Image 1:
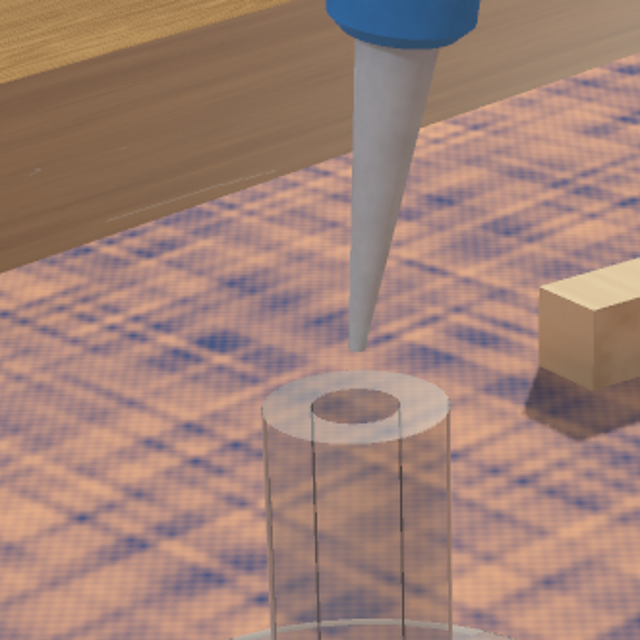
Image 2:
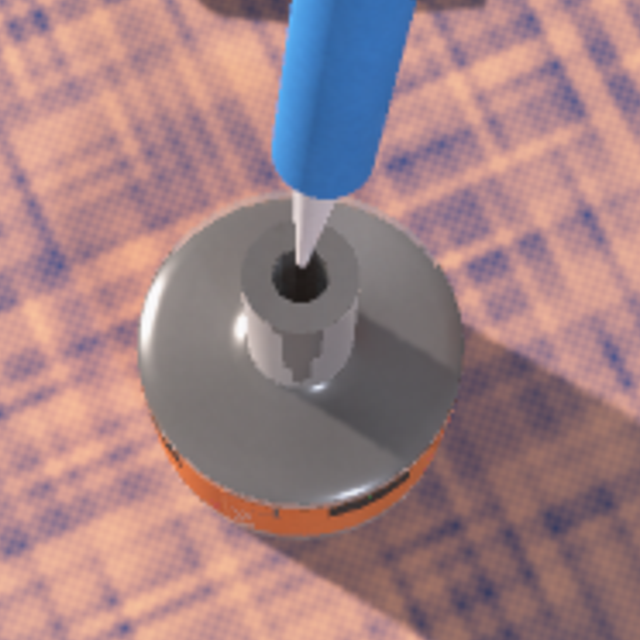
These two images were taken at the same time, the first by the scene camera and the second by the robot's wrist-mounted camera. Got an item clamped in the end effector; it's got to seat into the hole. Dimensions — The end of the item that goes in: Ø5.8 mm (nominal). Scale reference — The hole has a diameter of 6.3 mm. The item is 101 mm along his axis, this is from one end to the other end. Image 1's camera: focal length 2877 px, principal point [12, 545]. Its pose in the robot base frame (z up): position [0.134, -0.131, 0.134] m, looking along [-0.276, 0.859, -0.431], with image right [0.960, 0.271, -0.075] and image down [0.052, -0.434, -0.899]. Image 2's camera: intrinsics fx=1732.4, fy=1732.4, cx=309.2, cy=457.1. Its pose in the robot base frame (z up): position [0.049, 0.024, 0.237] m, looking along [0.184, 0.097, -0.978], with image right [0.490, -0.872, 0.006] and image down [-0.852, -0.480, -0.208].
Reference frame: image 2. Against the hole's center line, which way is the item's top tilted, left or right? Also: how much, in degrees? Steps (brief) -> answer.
Lower end at [301, 261]
30 mm back along its center line: [330, 120]
If it were straight, that would be at [302, 156]
The difference has a component of 27.6 px right
At about 10.96 px/mm, that's 27.6 / 10.96 = 2.5 mm
Its top leans asin(2.5 / 30) = 5° that way, so its lower end points left
Final answer: 5° right

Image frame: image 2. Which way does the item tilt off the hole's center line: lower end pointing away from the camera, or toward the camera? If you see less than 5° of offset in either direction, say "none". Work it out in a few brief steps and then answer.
If it were straight, the item would be seen about 18° from end-on
It's seen about 26° from end-on
Its top leans 26 - 18 = 8° away from the camera, so its lower end points toward the camera
Final answer: toward

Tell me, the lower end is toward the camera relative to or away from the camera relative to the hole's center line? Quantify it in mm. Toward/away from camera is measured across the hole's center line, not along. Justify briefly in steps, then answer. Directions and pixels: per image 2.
Image 2: lower end at [301, 261], hole at [300, 276]
Image 1: lower end at [356, 348], hole at [355, 406]
Let g be the gap along the axis, d the offset away from image 2's camera, and s the offset to the right in image 2
s ≈ 0.1 mm
In image 2 it looks 1.5 mm out along the axis: 0.31 g + 0.95 d = 1.5
In image 1 it looks 4.0 mm out along the axis: 0.92 g + 0.13 d - 0.37 s = 4.0
Solving: g = 4.4 mm, d = 0.2 mm
Final answer: 0.2 mm away

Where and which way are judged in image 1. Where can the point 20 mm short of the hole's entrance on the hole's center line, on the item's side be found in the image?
[348, 132]

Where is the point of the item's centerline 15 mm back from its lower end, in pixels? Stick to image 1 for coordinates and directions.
[383, 144]

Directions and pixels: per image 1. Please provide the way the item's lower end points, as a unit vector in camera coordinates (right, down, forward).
[-0.06, 0.88, 0.48]

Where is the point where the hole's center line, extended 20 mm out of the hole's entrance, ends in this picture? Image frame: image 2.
[300, 213]

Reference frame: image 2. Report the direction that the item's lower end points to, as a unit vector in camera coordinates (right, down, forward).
[-0.09, 0.33, 0.94]

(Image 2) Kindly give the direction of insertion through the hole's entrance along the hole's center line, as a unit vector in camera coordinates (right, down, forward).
[-0.01, 0.21, 0.98]

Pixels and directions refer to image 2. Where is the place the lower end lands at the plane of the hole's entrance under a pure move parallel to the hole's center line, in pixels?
[301, 274]

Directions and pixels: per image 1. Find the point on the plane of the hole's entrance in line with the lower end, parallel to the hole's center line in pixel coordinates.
[358, 406]
